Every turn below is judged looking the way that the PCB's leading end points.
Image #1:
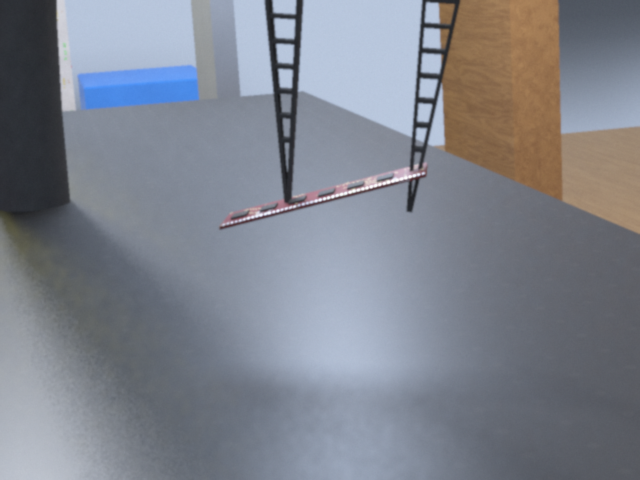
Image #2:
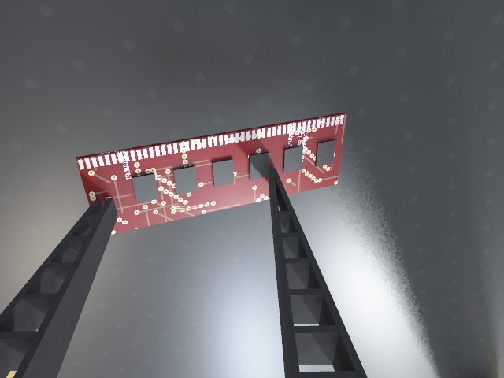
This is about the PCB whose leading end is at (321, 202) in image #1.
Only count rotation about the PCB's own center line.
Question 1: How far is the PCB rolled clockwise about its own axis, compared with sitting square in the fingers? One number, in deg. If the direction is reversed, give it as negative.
18.9
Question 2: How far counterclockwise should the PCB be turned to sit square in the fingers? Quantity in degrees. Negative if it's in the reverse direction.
18.9
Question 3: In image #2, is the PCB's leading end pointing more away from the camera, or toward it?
toward
